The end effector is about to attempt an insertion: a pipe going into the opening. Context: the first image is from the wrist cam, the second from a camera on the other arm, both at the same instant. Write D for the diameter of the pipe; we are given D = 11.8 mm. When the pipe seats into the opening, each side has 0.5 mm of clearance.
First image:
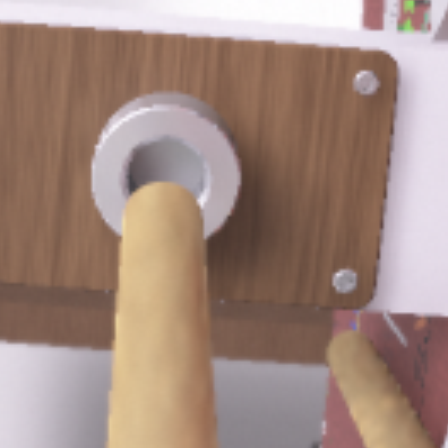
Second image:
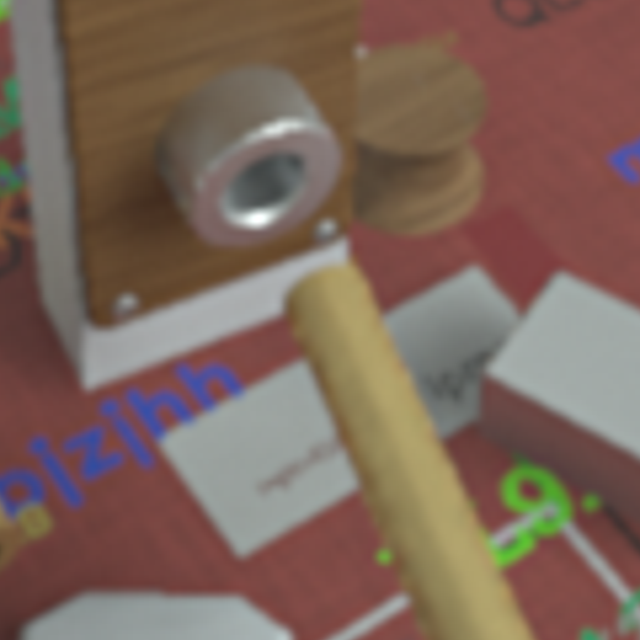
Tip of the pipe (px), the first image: (162,219)
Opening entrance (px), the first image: (165,179)
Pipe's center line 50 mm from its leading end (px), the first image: (162,367)
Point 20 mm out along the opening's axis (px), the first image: (163,209)
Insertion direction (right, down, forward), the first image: [0.02, -0.22, 0.98]
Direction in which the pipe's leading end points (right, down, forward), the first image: [0.00, -0.32, 0.95]
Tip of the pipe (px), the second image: (322,292)
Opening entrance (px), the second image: (267,187)
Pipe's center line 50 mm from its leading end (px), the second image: (461,601)
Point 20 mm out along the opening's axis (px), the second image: (327,284)
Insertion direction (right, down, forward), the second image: [-0.51, -0.60, 0.62]
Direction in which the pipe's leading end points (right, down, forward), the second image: [-0.41, -0.65, 0.64]
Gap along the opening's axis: 21 mm
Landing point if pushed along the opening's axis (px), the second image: (259,190)
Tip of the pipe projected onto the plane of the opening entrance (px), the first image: (165,186)

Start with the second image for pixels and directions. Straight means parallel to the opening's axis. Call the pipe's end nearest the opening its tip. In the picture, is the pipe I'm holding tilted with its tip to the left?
No

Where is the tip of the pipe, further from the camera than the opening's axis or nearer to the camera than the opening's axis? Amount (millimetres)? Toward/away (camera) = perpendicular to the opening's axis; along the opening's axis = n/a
0 mm
